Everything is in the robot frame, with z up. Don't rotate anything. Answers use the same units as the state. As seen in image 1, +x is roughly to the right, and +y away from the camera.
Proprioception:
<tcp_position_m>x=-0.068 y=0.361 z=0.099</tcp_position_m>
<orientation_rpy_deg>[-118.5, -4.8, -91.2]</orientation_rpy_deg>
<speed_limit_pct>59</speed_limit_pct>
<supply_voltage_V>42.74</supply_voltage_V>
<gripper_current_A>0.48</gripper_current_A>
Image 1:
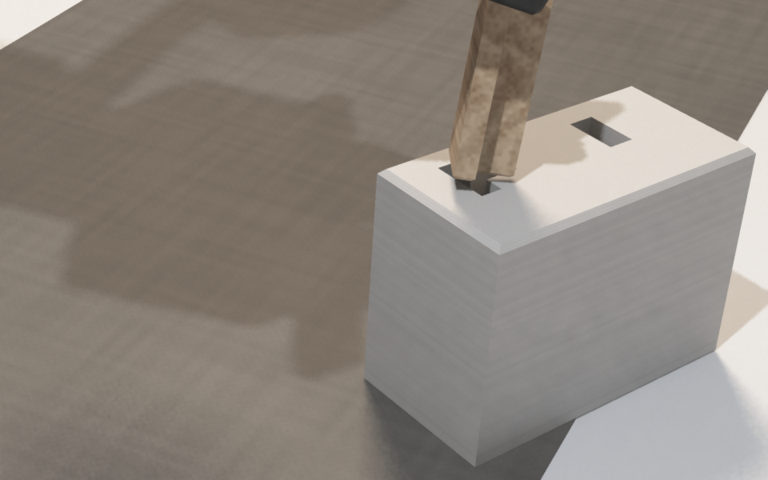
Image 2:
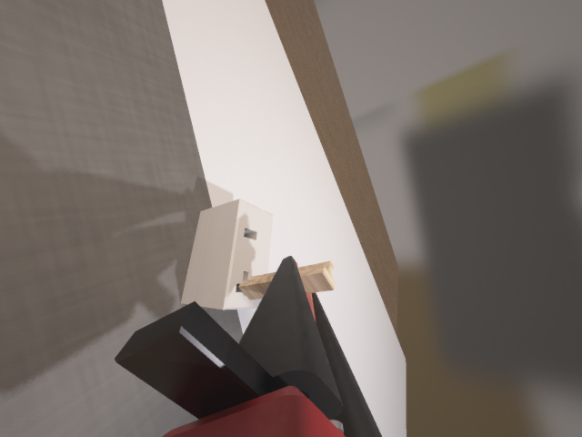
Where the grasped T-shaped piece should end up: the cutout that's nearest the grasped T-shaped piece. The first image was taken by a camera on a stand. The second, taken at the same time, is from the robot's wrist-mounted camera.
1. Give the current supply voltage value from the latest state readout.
42.74 V
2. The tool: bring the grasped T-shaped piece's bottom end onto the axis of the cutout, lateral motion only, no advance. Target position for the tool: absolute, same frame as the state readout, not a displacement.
x=-0.067 y=0.364 z=0.099
